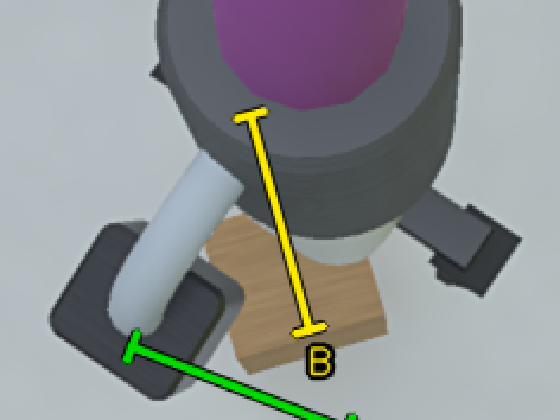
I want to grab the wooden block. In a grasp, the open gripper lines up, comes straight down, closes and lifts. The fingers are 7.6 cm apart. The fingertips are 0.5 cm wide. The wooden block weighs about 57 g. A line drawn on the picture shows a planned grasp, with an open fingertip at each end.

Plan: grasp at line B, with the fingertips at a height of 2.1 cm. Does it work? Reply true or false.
false
